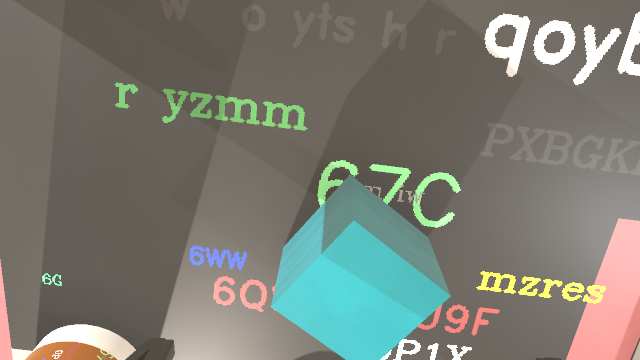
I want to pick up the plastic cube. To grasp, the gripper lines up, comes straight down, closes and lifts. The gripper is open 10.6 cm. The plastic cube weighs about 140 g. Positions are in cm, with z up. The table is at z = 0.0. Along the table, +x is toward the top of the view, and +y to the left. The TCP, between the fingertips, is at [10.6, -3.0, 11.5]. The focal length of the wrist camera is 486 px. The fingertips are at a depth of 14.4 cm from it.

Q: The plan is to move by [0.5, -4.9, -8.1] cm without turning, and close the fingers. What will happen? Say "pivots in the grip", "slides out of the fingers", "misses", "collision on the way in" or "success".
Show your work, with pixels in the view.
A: Open fingertips: [337, 217] and [576, 228]
Their height above the table: 3.3 cm
Way in: a finger hits the plastic cube at [332, 242].
Answer: collision on the way in
